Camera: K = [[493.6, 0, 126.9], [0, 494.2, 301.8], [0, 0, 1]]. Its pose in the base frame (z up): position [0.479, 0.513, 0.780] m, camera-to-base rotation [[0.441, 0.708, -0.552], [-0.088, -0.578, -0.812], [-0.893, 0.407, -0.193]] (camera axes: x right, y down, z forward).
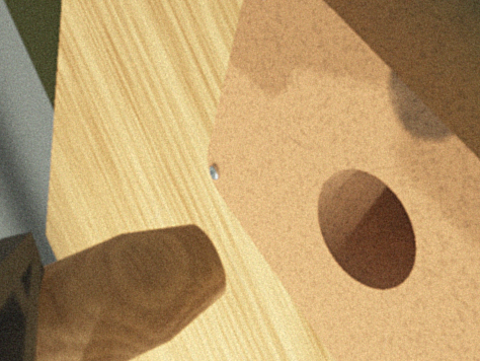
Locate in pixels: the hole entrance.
[361, 231]

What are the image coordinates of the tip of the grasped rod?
[204, 260]

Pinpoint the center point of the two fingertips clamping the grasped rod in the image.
[50, 324]

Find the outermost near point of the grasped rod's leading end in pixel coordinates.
[218, 252]

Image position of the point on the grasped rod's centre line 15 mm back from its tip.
[122, 297]

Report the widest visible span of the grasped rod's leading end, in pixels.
79

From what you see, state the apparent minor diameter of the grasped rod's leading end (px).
29

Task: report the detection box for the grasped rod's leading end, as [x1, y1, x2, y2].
[184, 223, 226, 296]

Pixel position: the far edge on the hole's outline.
[325, 245]

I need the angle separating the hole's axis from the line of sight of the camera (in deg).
53

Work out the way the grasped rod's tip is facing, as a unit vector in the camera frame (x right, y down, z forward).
[0.89, -0.41, 0.19]

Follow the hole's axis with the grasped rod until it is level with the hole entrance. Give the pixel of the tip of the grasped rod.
[359, 190]

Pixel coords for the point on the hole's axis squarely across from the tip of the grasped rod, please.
[213, 301]

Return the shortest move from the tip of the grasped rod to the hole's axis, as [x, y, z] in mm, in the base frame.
[3.5, -7.2, 0.0]

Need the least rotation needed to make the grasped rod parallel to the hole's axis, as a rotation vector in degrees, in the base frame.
[0, 0, 0]

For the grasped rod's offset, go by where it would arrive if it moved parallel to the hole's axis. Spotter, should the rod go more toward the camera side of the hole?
No

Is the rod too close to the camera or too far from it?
Too close

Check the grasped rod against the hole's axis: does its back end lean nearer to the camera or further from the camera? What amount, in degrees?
0 degrees

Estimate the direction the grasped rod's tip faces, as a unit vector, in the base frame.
[0.00, 0.00, -1.00]

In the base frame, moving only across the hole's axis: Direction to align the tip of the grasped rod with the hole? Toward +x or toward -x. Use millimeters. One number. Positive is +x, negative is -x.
+3.5
